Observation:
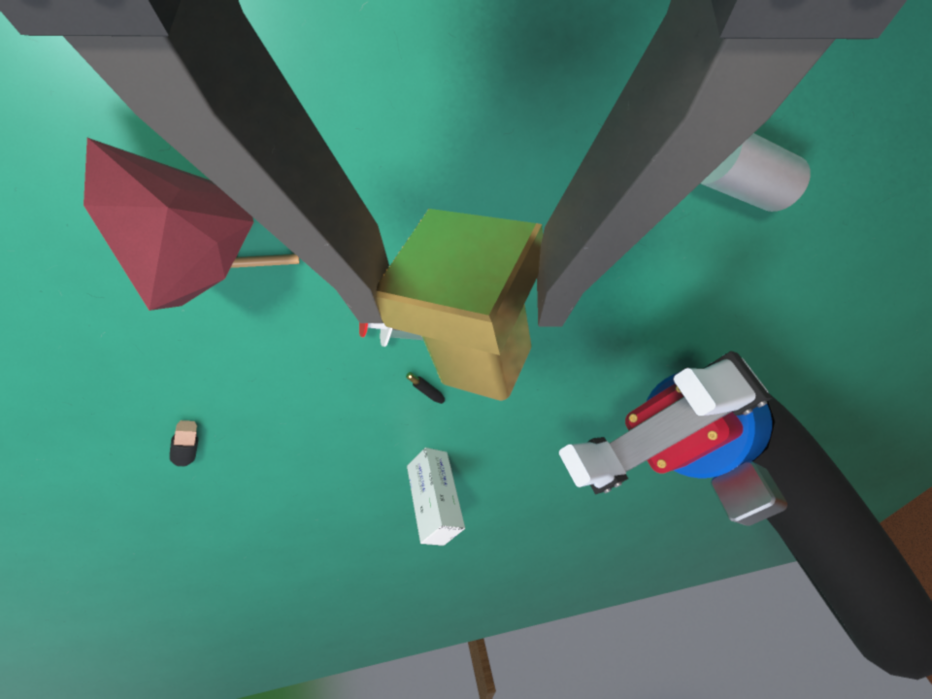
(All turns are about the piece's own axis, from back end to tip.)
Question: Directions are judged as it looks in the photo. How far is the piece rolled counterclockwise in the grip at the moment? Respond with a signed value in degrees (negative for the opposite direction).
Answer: -23
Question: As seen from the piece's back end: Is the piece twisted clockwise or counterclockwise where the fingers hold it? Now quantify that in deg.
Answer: 23° clockwise
